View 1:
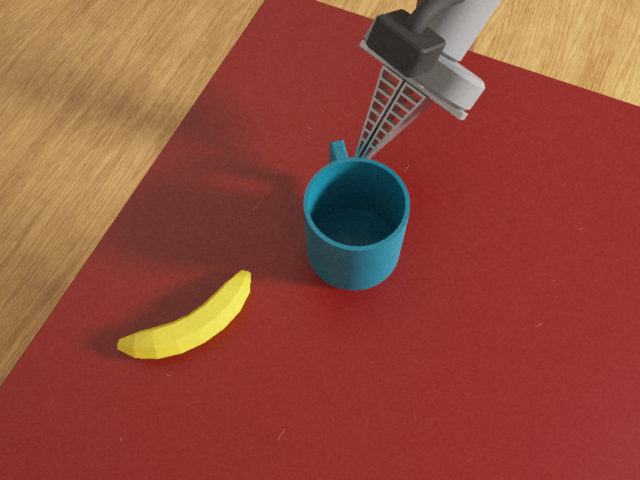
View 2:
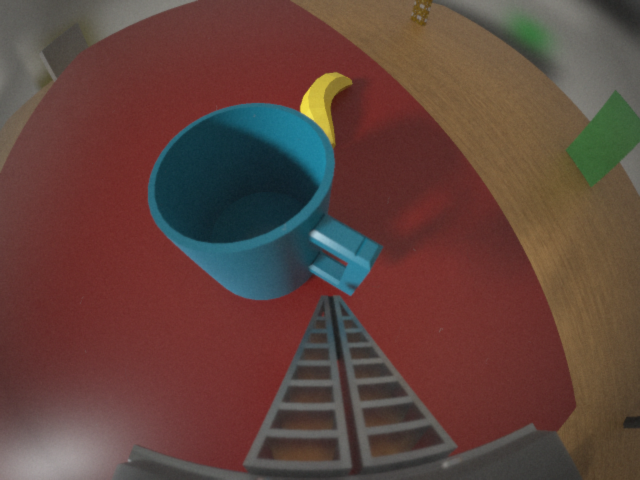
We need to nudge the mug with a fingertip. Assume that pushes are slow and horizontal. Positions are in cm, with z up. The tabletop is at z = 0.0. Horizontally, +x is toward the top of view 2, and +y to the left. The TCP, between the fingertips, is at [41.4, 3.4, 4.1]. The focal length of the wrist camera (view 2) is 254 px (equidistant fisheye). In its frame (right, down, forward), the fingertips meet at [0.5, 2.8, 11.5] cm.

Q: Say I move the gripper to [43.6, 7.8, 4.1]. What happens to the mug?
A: It slides, and turns clockwise by about 25° (seen from above).

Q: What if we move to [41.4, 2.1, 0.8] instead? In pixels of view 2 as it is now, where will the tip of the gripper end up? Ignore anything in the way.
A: [348, 310]

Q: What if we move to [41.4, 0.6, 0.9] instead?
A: [373, 309]

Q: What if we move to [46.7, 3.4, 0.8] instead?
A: [324, 230]

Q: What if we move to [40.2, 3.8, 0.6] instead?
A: [318, 330]
